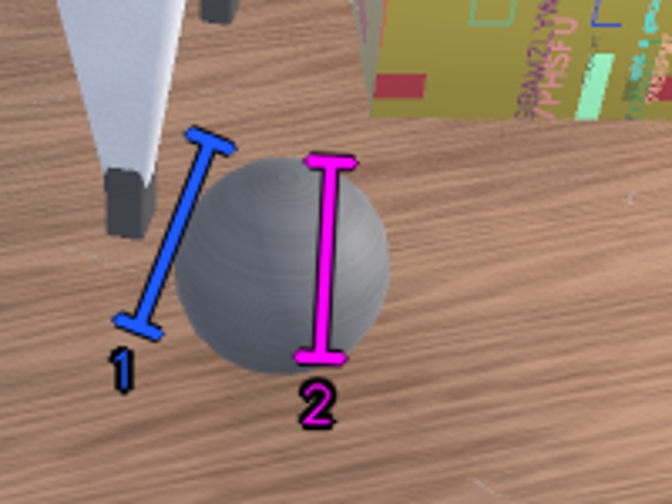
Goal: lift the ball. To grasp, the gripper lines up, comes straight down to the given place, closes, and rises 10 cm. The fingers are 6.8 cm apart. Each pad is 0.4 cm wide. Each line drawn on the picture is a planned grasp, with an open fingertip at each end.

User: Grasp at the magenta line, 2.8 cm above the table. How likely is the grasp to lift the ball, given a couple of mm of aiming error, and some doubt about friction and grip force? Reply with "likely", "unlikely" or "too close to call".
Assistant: likely
